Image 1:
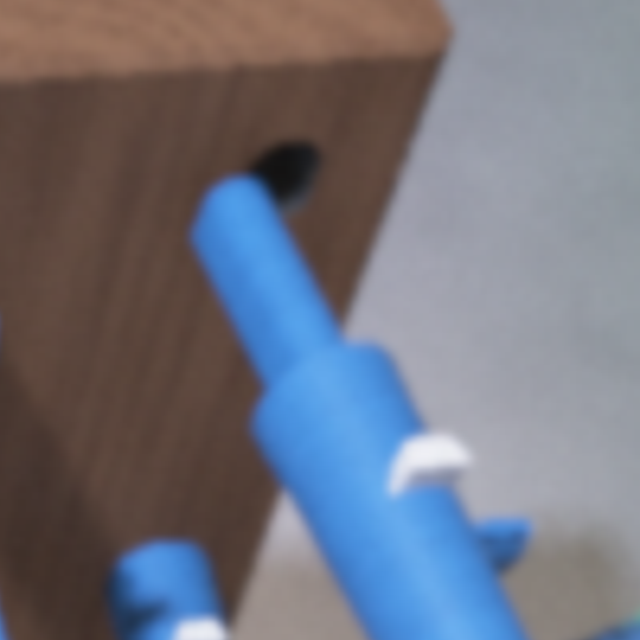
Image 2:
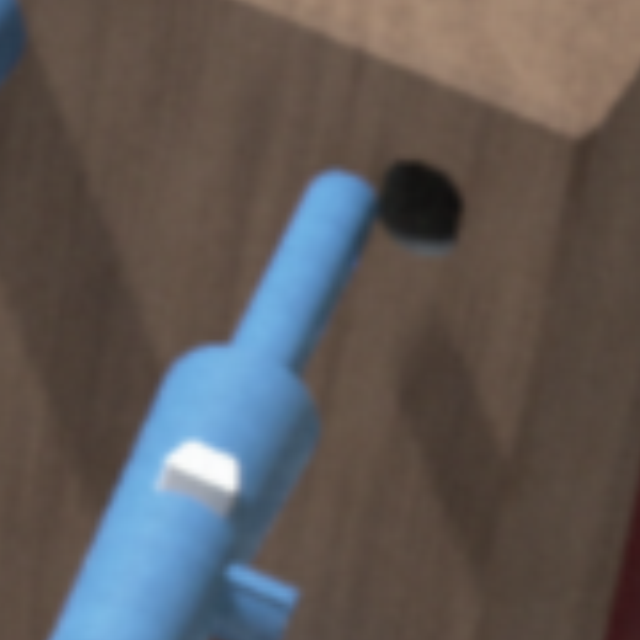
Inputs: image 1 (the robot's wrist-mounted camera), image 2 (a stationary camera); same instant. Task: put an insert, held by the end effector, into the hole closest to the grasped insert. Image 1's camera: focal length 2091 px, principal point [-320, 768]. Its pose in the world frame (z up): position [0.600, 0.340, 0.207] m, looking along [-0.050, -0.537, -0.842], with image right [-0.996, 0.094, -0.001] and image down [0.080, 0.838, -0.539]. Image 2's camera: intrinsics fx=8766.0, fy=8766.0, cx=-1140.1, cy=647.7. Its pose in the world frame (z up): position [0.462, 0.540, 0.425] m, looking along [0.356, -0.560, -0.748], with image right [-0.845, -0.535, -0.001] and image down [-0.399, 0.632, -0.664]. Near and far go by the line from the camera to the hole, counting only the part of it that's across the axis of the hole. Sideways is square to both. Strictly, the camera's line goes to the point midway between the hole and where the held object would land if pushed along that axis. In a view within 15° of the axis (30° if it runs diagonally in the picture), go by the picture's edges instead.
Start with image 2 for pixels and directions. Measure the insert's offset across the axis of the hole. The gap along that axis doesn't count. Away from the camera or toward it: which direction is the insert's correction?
Toward the camera.
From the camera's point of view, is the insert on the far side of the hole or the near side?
The far side
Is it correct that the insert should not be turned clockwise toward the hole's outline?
Yes
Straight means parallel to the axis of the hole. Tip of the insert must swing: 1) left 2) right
2
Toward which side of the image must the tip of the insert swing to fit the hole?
Right
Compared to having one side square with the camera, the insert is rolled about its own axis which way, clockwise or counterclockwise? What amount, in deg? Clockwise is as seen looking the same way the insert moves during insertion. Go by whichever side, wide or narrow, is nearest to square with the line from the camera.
Counterclockwise, 3 deg
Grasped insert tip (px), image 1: [226, 214]
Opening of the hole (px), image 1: [280, 181]
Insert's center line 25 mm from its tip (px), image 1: [401, 548]
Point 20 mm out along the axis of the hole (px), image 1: [375, 443]
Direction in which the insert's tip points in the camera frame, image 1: [-0.22, -0.82, 0.52]
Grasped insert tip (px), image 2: [340, 212]
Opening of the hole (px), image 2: [420, 208]
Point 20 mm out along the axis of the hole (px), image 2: [234, 466]
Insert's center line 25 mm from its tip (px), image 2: [167, 561]
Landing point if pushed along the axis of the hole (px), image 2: [355, 192]
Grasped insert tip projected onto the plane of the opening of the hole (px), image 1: [220, 194]
